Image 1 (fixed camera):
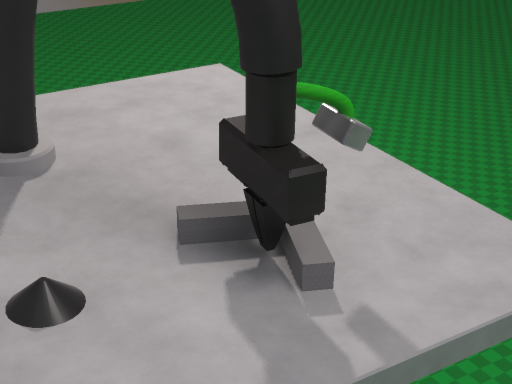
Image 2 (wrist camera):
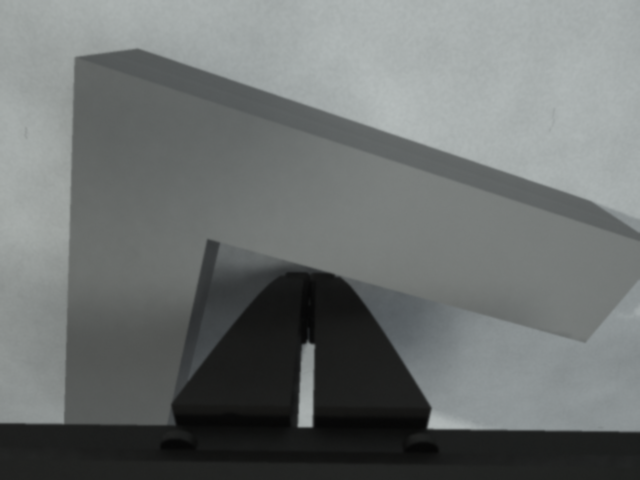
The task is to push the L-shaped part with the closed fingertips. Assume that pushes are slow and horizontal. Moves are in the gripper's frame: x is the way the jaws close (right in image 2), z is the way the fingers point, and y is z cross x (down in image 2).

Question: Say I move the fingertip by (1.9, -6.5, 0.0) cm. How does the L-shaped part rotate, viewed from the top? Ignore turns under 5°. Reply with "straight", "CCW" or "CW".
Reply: CCW

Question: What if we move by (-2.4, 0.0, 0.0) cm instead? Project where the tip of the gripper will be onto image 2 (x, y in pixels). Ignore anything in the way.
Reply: (229, 282)

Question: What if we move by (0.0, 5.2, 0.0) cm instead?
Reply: (309, 404)

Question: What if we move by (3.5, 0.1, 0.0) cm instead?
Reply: (430, 287)

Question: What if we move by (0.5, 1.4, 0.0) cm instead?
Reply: (324, 322)
